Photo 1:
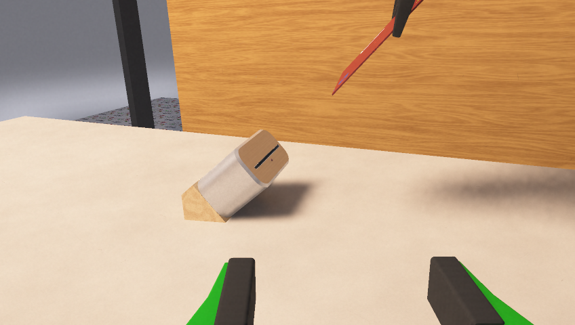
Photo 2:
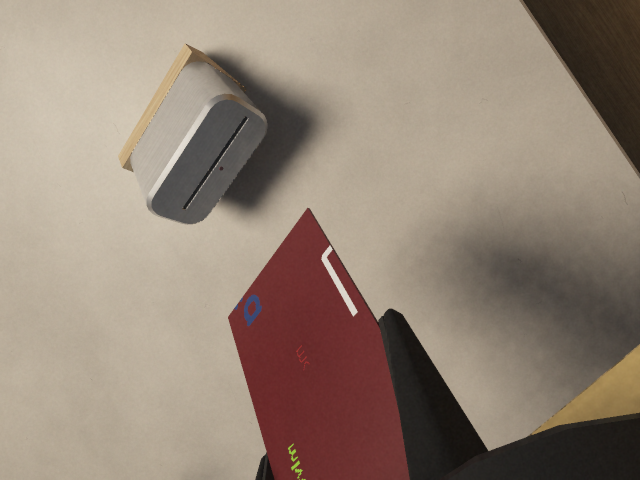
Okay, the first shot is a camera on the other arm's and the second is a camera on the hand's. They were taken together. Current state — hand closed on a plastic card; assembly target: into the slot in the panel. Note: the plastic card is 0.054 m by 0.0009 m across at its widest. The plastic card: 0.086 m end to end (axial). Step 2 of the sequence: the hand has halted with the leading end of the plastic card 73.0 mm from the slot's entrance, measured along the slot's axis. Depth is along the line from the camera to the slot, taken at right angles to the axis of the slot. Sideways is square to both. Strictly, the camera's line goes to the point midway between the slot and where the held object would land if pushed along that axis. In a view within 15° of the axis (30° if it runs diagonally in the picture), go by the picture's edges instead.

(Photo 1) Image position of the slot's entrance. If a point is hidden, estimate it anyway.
x=267, y=155

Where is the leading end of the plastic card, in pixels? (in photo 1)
x=338, y=82

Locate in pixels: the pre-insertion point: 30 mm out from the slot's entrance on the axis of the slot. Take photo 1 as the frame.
x=297, y=130

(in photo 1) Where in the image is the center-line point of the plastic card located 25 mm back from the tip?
x=364, y=54

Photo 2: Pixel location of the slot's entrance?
x=214, y=165

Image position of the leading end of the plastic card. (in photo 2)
x=265, y=266

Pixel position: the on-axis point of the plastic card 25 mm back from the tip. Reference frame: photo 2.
x=288, y=322

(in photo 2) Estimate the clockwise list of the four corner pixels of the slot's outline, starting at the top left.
x=244, y=117, x=247, y=119, x=186, y=208, x=183, y=207

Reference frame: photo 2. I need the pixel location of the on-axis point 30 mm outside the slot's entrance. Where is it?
x=237, y=202

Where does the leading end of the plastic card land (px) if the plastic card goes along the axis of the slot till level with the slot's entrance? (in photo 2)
x=201, y=158

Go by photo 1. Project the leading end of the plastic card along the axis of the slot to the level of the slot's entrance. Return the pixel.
x=261, y=148

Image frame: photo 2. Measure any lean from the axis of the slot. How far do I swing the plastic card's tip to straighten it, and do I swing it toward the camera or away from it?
4°, toward the camera

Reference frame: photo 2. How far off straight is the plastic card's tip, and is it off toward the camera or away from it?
4°, away from the camera

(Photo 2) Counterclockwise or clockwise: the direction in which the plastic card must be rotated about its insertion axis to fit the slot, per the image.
clockwise

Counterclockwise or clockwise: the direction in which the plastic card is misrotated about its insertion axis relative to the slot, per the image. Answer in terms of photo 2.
counterclockwise

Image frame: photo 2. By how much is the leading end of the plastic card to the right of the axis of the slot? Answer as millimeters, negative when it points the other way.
-3.5

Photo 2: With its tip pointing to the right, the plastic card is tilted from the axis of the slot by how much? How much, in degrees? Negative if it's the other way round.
6

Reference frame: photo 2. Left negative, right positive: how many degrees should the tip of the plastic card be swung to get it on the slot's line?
-6°

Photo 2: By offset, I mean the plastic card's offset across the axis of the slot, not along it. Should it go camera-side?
No.

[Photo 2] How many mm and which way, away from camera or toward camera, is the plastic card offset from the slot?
6.3 mm toward the camera.

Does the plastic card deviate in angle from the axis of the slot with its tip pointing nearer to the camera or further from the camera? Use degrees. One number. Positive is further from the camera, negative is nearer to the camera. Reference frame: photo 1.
4

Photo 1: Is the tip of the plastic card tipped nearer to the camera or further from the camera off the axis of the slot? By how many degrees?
4° further
